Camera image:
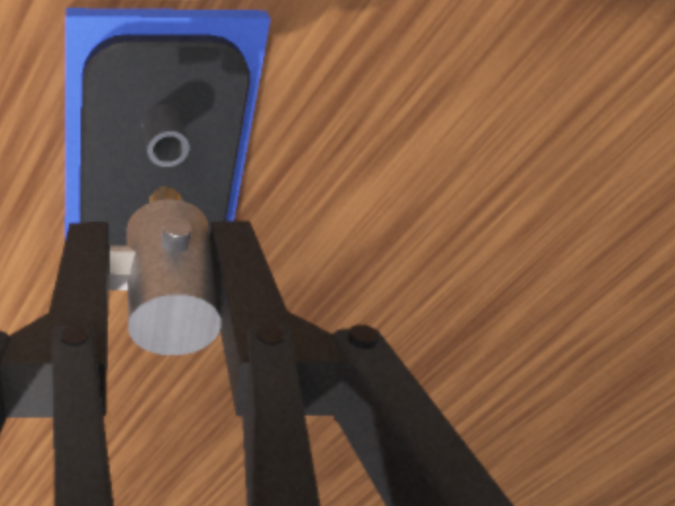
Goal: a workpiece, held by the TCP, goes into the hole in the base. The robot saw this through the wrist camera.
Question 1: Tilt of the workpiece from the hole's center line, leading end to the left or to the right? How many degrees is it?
right, 5 degrees

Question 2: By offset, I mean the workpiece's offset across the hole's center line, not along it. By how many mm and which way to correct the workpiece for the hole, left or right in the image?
3.1 mm right

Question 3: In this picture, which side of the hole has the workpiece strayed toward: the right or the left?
It has strayed toward the left.
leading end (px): [164, 195]
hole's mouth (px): [168, 149]
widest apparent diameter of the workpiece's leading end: 23 px
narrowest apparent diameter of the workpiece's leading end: 17 px
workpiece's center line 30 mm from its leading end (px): [171, 290]
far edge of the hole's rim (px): [171, 161]

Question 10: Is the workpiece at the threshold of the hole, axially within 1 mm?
no
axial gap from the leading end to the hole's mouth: 18.7 mm
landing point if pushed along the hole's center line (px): [155, 150]
